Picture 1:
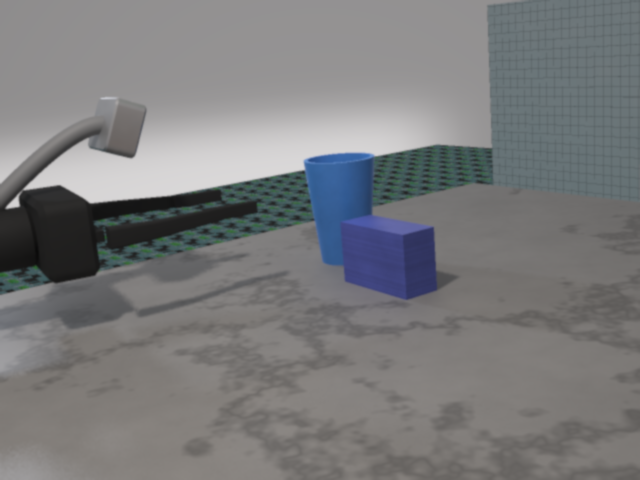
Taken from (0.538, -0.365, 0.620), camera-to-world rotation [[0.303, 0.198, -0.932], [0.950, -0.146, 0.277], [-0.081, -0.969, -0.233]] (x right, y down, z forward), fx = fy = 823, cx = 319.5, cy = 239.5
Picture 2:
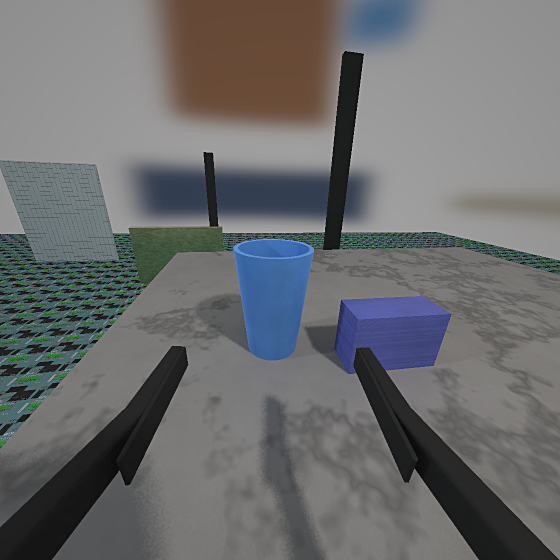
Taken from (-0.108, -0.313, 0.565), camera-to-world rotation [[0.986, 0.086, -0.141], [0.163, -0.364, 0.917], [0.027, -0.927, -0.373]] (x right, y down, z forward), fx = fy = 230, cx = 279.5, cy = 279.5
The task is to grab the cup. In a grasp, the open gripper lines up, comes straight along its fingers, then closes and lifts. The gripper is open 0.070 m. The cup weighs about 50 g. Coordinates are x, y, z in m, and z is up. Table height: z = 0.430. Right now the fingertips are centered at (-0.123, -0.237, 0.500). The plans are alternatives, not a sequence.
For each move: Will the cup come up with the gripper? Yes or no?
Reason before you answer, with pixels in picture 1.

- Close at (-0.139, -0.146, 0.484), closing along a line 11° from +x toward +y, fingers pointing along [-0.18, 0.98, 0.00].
Open fingertips: (317, 196) and (356, 207)
Their height above the table: 0.054 m
Way in: clear.
The fingers overlap it by 0.021 m from their tips.
Width at the pads: 0.052 m
Once gripped, the pads press on it about 10° from head-on.
Weight: about 50 g
Center of mass: (342, 210)
The pads can hold that.
Answer: Yes

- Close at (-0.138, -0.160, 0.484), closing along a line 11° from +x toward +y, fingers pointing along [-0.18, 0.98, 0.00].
Open fingertips: (303, 198) and (341, 209)
Their height above the table: 0.054 m
Way in: clear.
The fingers overlap it by 0.007 m from their tips.
They meet a corner or a slope.
That's too steep for friction to hold.
Answer: No

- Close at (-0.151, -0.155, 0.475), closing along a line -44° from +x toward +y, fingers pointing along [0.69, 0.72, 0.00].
Open fingertips: (305, 218) and (339, 201)
Their height above the table: 0.045 m
Way in: clear.
The fingers overlap it by 0.009 m from their tips.
They meet a corner or a slope.
That's too steep for friction to hold.
Answer: No

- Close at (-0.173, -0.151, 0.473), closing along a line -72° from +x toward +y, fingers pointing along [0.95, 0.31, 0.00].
Open fingertips: (288, 214) and (350, 201)
Their height above the table: 0.043 m
Way in: clear.
Between the pads: nothing. They close 0.008 m short of it.
Answer: No

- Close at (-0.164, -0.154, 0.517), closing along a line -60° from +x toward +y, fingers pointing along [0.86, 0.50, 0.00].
Open fingertips: (288, 168) and (341, 156)
Their height above the table: 0.087 m
Way in: clear.
The fingers overlap it by 0.004 m from their tips.
They meet a corner or a slope.
That's too steep for friction to hold.
Answer: No
